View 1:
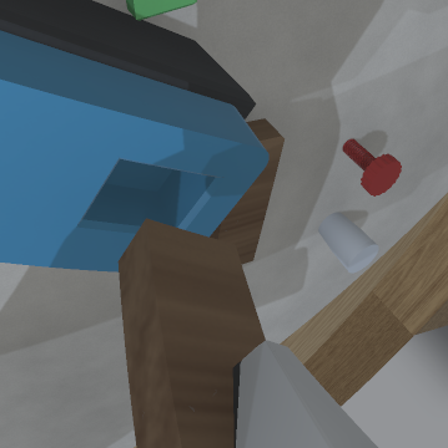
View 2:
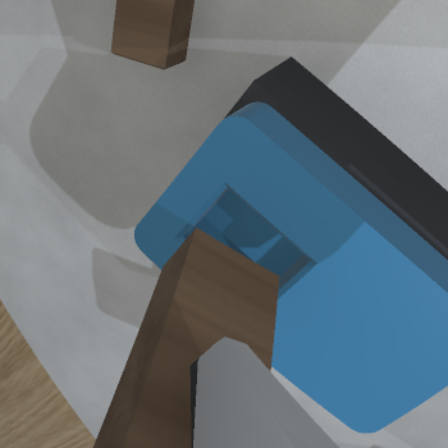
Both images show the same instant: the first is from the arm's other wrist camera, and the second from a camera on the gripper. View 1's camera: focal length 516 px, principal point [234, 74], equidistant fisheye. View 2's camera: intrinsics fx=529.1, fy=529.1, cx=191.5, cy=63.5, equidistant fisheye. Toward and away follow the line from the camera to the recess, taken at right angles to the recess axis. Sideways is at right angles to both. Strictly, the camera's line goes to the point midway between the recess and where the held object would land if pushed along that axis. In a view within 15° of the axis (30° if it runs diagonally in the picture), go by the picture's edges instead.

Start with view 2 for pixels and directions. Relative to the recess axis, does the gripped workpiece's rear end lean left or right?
Right
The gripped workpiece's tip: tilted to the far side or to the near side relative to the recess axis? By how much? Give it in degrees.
Near side, 3°
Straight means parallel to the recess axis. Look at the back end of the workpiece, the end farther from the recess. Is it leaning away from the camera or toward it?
Away
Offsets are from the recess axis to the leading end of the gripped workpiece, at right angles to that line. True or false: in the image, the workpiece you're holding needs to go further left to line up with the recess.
False
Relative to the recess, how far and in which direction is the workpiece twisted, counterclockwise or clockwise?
It's twisted 2° counterclockwise.
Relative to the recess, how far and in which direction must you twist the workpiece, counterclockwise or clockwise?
Twist it 2° clockwise.
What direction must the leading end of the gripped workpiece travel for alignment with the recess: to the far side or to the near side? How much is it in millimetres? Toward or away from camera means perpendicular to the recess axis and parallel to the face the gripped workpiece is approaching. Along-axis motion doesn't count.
Far side, 1.3 mm
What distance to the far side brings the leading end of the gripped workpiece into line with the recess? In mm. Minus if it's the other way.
1.3
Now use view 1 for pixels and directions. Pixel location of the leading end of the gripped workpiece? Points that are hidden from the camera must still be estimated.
[176, 250]
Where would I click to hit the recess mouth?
[152, 202]
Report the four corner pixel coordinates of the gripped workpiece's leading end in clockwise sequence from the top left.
[147, 219], [229, 243], [201, 277], [123, 257]
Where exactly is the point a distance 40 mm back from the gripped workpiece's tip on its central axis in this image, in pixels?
[211, 418]
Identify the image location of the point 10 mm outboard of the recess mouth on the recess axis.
[168, 236]
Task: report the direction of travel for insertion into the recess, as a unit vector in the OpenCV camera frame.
[-0.43, -0.56, 0.71]
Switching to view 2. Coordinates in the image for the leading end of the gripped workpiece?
[221, 269]
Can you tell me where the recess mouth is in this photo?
[242, 251]
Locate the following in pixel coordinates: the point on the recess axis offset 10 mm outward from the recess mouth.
[228, 270]
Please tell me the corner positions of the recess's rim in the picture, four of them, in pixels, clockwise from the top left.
[224, 189], [309, 263], [259, 308], [180, 238]
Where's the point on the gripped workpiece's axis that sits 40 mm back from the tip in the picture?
[184, 420]
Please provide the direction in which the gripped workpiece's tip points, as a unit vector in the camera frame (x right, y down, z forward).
[0.19, -0.30, 0.93]
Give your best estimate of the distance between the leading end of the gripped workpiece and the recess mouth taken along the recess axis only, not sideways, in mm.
13.1 mm
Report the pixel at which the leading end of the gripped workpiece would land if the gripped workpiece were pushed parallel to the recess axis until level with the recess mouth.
[240, 244]
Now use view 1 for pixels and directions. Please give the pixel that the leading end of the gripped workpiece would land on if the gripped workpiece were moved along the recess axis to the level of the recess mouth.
[155, 206]
